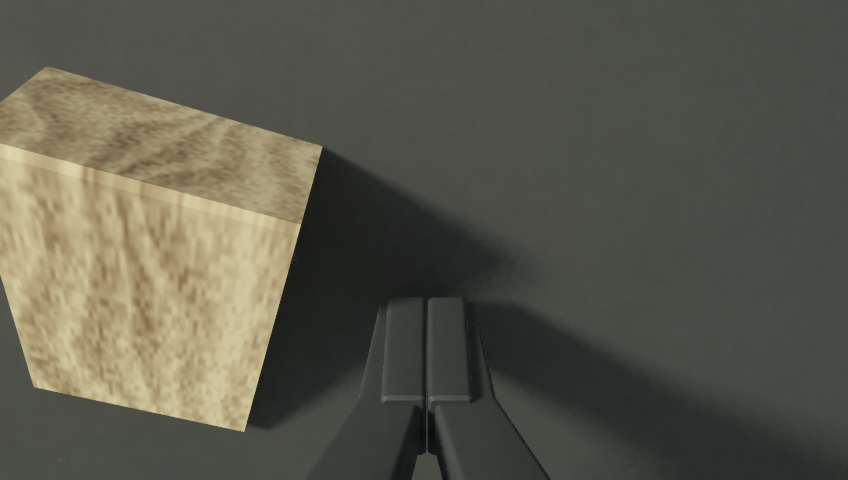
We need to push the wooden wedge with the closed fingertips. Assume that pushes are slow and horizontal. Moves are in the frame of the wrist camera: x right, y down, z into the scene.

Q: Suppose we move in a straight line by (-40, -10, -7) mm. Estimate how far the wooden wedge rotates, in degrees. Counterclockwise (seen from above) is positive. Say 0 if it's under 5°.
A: 0
